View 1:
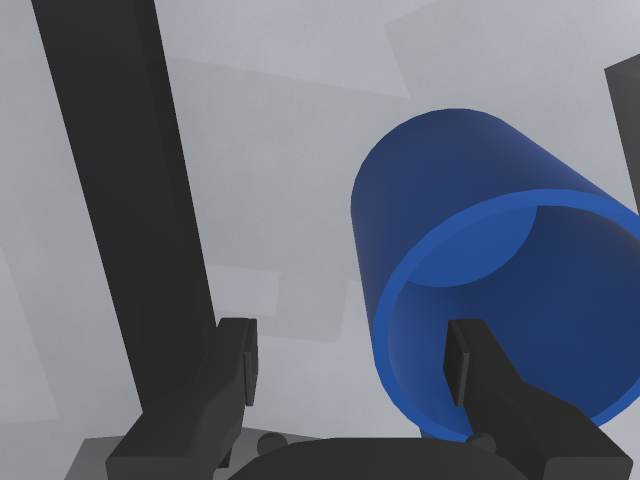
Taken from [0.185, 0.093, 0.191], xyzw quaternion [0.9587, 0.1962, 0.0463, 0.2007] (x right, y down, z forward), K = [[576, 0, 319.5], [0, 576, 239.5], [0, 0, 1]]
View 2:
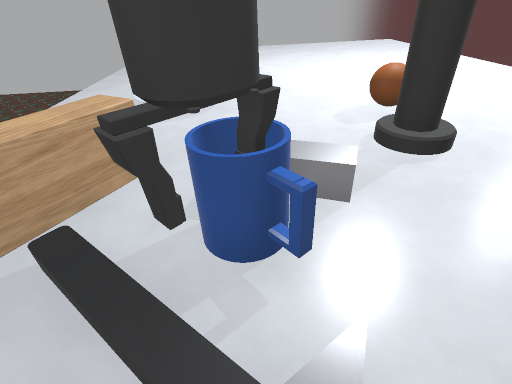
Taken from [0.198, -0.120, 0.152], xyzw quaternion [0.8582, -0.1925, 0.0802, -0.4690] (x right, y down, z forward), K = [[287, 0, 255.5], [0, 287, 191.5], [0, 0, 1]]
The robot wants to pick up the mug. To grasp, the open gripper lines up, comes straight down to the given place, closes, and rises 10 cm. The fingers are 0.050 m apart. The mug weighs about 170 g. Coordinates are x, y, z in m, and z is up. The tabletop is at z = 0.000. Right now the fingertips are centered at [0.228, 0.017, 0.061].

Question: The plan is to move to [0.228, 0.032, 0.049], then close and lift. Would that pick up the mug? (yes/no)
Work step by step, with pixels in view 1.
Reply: Open fingertips: [280, 275] and [460, 276]
Their height above the table: 0.049 m
Way in: clear.
The fingers overlap it by 0.033 m from their tips.
Width at the pads: 0.005 m
Once gripped, the pads press on it about 5° from head-on.
Weight: about 170 g
Center of mass: [467, 266], 0.031 m horizontally from the middle of where it's gripped
The pads can hold that.
Answer: yes

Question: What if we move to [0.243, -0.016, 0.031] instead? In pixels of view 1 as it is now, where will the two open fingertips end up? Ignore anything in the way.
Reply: [272, 380] and [419, 381]

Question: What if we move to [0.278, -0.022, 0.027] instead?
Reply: [356, 417] and [495, 417]
